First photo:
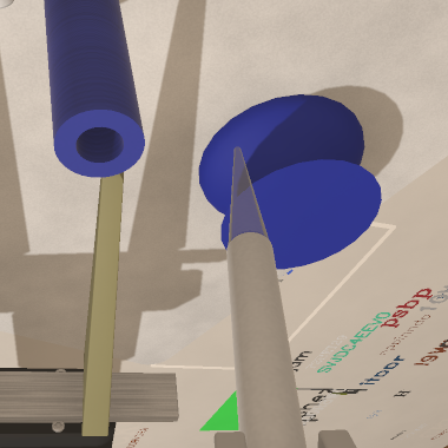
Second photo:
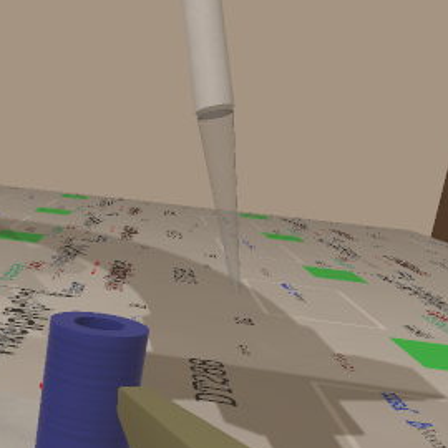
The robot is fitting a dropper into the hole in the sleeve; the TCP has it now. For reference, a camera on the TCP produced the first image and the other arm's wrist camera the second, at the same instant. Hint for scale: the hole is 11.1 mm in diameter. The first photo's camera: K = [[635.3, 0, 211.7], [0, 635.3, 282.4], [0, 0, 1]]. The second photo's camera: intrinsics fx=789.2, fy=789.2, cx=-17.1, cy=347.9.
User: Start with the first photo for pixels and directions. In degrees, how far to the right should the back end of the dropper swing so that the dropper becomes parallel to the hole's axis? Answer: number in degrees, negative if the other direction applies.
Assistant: 7
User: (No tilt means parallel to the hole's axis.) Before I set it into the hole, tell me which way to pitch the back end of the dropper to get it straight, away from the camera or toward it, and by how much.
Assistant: Away from the camera by 18°
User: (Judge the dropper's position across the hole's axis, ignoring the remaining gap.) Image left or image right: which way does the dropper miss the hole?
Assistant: Image right
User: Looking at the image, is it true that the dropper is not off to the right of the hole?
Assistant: No
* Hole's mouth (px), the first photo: (100, 145)
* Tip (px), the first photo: (237, 149)
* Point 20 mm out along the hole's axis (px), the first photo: (108, 209)
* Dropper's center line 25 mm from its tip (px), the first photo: (244, 206)
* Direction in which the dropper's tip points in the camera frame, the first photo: [-0.02, -0.62, 0.79]
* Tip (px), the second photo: (236, 293)
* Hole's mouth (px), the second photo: (99, 323)
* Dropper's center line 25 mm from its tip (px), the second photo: (223, 180)
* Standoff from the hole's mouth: 7.8 mm
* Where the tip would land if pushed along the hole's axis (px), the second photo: (230, 328)
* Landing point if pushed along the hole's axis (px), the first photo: (230, 126)
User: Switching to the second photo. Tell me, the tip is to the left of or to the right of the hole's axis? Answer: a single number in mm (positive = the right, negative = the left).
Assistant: 27.6
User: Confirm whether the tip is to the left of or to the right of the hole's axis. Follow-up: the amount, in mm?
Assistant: 27.6 mm right
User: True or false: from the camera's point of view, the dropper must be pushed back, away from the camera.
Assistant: False
